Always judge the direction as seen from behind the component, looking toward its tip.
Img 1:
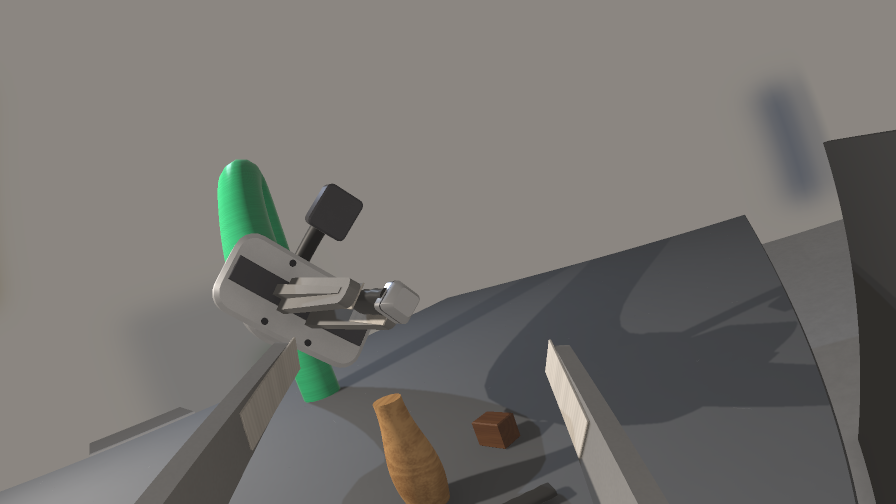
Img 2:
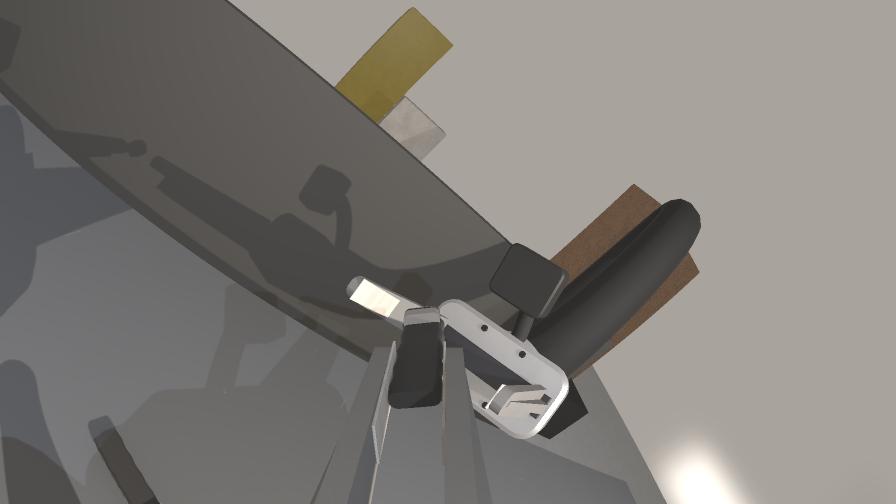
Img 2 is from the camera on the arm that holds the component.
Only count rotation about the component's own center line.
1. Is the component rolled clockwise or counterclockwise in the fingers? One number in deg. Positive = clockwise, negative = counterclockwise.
-7

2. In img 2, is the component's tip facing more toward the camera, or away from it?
Away

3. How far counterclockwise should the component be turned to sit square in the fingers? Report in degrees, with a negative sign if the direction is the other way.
-7
